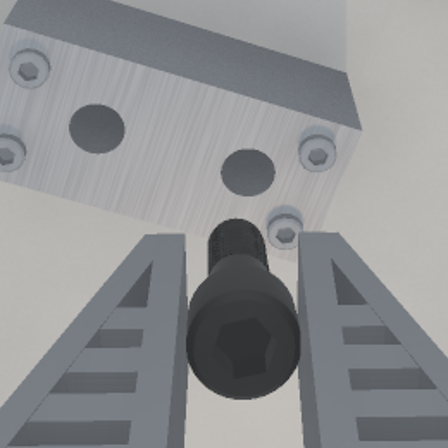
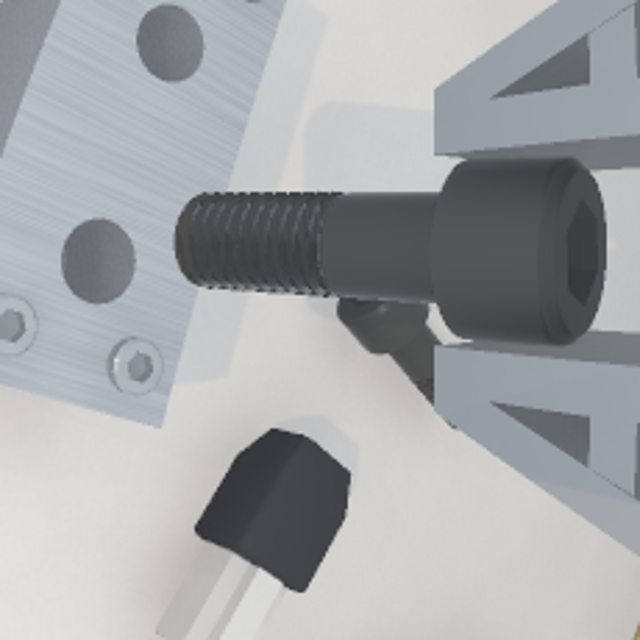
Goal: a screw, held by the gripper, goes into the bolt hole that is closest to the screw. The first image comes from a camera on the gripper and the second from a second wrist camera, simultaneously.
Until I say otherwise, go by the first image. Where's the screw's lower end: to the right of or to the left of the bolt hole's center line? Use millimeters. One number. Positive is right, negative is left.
-2.0
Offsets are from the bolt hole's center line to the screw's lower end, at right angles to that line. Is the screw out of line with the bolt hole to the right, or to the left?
left
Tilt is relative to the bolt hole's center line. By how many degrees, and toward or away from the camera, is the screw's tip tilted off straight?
14 degrees, away from the camera.
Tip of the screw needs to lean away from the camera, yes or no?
No
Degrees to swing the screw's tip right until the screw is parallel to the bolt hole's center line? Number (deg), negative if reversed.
2
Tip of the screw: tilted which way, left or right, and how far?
2° to the left
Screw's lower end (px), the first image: (235, 244)
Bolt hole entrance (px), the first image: (248, 172)
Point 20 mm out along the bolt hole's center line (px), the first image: (250, 244)
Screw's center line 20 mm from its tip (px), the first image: (240, 302)
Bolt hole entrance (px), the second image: (99, 261)
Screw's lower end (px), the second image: (204, 240)
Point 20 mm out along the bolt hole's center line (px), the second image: (209, 264)
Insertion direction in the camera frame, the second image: [-0.73, 0.00, 0.68]
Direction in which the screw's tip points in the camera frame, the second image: [-0.88, -0.03, 0.48]
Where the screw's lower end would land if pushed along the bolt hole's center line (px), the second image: (97, 241)
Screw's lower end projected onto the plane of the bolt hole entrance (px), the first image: (235, 174)
